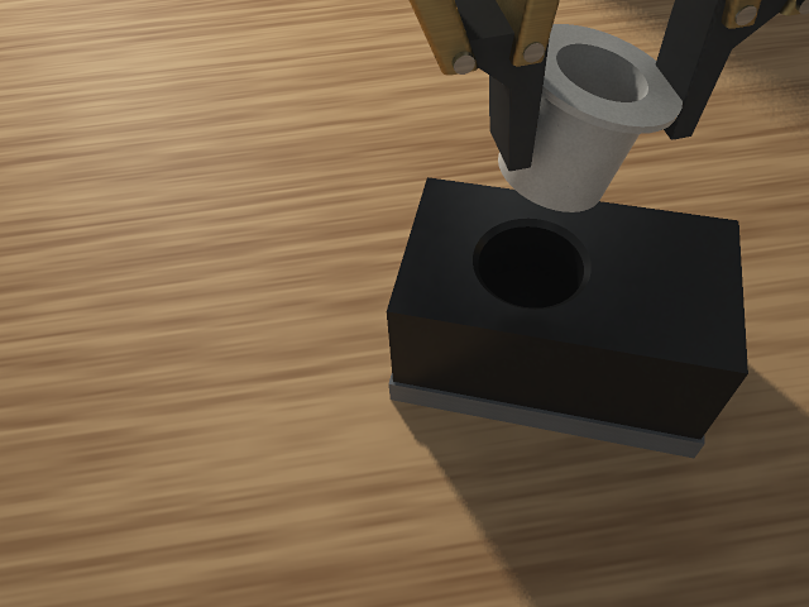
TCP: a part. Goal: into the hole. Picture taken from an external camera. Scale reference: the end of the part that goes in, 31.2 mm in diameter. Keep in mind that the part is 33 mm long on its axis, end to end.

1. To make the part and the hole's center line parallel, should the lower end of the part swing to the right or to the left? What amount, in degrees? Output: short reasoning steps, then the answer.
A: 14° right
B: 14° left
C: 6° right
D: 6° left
Lower end at (550, 172)
30 mm back along its center line: (597, 81)
If it were straight, that would be at (567, 82)
The difference has a component of 29.9 px to the right
At about 4.12 px/mm, that's 29.9 / 4.12 = 7.3 mm
Its back end leans asin(7.3 / 30) = 14° that way, so its lower end points to the left
Answer: A

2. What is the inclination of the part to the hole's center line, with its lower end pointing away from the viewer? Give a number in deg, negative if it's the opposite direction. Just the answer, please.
-7

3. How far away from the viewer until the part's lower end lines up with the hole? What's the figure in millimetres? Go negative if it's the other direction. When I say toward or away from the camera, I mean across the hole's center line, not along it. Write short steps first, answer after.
Lower end at (550, 172), hole at (531, 261)
Gap along the axis ≈ 41.9 mm
Pushed straight in, it lands at (533, 267)
Its miss has a component of 4.9 px toward the viewer
Scale that way ≈ 2.33 px/mm
Offset = 4.9 / 2.33 = 2.1 mm
Answer: +2.1

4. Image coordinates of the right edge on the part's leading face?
(602, 191)

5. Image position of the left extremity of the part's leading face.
(498, 154)

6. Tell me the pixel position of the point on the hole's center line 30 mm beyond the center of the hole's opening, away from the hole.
(542, 197)

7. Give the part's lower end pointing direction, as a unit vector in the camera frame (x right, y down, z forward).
[-0.23, 0.62, 0.75]
